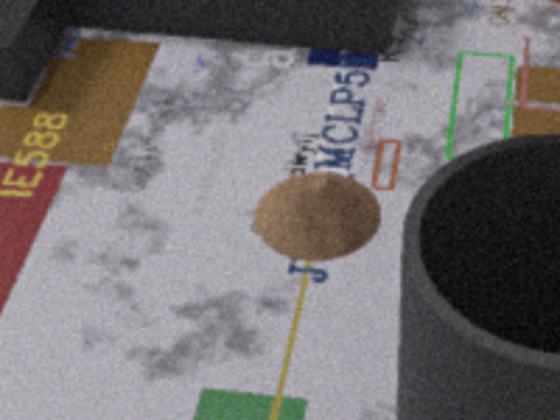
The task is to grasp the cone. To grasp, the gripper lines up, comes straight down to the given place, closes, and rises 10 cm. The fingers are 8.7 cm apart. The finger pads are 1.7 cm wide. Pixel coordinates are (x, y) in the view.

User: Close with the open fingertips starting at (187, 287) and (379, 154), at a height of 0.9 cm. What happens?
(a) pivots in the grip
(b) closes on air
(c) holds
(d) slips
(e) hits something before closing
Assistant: d
